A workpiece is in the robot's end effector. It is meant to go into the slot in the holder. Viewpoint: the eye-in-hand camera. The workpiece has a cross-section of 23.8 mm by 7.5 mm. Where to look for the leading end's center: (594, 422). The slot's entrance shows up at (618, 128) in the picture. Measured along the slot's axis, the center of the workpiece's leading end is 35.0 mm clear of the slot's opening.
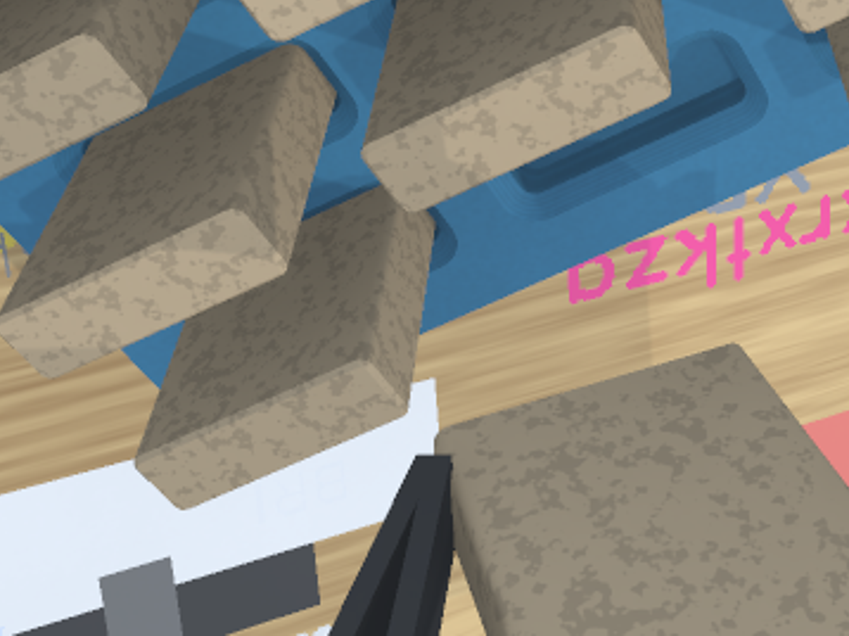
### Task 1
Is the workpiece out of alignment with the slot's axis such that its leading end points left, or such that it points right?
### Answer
Left
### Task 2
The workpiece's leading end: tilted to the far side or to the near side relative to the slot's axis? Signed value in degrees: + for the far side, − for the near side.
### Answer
8
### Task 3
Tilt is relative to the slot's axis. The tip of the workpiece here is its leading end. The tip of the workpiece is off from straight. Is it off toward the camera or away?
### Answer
away
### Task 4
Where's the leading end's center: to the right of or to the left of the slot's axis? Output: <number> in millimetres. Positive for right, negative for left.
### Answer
-3
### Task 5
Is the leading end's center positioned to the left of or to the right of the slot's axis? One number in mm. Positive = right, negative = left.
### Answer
-3
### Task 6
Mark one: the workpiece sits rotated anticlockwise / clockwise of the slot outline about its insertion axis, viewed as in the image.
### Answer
clockwise
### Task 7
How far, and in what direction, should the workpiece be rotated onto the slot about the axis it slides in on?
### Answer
27 degrees counterclockwise
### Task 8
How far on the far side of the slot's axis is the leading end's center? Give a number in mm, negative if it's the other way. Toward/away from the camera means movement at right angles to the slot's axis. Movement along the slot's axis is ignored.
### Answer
1
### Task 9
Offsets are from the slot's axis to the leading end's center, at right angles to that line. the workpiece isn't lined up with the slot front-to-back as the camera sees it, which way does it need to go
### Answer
forward, toward the camera
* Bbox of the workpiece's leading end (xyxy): [437, 343, 735, 506]
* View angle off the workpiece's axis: 43 deg
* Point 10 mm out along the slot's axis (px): (621, 194)
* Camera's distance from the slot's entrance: 13.1 cm
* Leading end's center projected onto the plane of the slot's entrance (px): (590, 139)
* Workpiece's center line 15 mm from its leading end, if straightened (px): (596, 606)
